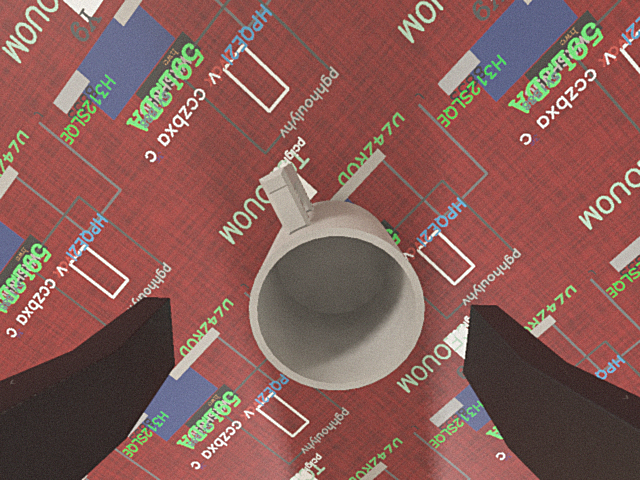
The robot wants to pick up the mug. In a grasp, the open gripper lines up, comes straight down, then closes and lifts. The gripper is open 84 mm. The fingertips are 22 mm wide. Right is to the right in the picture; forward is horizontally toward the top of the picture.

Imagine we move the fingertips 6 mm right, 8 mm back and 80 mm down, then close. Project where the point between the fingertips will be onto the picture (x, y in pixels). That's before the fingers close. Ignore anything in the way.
(332, 273)

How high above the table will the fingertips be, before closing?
56 mm

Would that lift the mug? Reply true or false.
true
